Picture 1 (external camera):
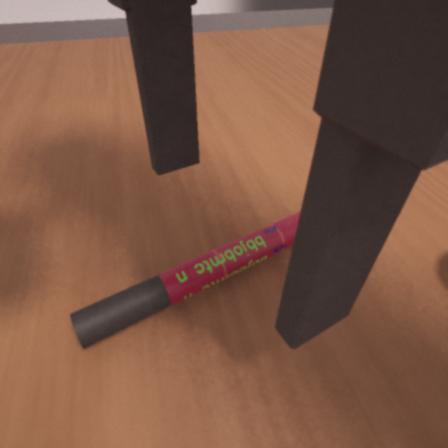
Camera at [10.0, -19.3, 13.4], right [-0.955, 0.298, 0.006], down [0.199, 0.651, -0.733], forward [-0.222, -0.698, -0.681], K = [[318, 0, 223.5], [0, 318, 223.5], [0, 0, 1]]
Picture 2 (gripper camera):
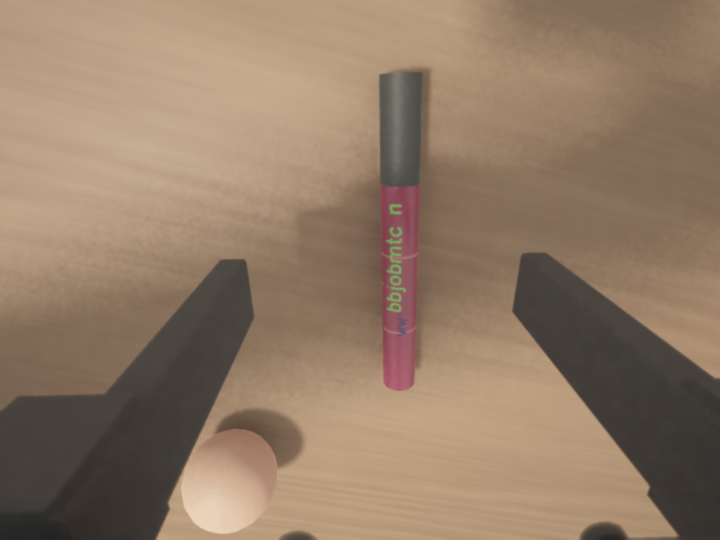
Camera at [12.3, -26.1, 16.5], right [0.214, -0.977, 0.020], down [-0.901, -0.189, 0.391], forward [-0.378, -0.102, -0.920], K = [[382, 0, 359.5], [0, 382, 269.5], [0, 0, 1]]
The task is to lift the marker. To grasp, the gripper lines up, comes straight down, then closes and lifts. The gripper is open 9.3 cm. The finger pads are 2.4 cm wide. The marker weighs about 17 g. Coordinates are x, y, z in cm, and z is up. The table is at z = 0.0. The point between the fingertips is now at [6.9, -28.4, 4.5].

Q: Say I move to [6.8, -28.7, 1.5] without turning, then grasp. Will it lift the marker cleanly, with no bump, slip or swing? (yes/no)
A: no
